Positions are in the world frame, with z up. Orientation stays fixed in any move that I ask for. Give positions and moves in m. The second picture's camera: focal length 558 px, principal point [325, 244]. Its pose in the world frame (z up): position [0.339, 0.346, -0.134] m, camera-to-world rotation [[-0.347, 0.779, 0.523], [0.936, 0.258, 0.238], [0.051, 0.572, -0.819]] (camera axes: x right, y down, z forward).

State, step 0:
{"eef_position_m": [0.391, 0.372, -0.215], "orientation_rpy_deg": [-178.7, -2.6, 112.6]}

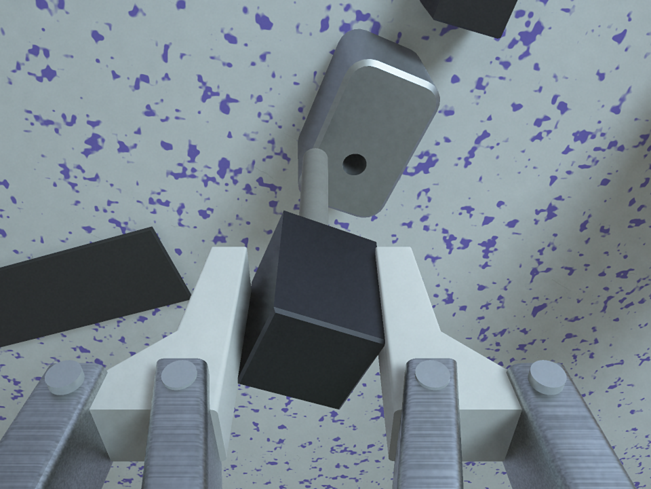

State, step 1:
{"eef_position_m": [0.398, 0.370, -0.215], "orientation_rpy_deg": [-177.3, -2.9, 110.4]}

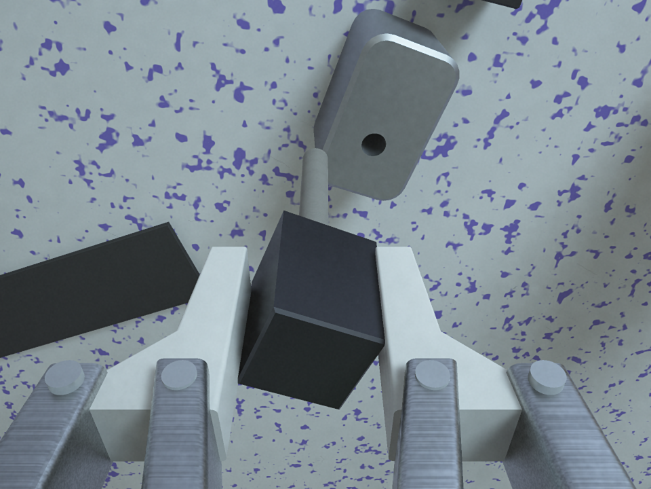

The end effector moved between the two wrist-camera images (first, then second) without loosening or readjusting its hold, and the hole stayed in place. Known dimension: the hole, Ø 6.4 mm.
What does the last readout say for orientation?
[-177.3, -2.9, 110.4]

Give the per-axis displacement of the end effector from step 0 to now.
[0.007, -0.002, 0.000]

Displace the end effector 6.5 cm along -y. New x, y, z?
[0.398, 0.305, -0.215]
